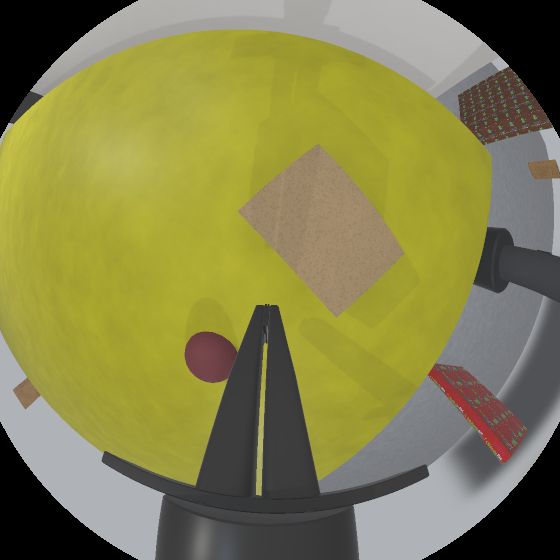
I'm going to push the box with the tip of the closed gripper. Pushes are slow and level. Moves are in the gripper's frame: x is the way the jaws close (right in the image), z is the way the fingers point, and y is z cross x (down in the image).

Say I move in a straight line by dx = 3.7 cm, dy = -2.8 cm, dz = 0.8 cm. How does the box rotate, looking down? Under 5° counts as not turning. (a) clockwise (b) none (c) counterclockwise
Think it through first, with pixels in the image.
The push goes from (267, 313) to (323, 271).
In the image, it goes mostly right.
The center of mass is at (323, 231).
The push's line passes below the center of mass.
Pushing right, below the center of mass, turns it counterclockwise.
Answer: c

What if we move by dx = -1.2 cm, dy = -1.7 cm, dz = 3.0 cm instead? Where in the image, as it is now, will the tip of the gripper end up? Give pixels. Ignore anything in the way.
(252, 272)

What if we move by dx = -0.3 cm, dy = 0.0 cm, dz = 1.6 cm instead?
(264, 299)

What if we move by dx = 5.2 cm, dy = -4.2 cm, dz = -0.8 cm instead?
(355, 263)

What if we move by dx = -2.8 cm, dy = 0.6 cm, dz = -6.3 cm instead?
(208, 397)
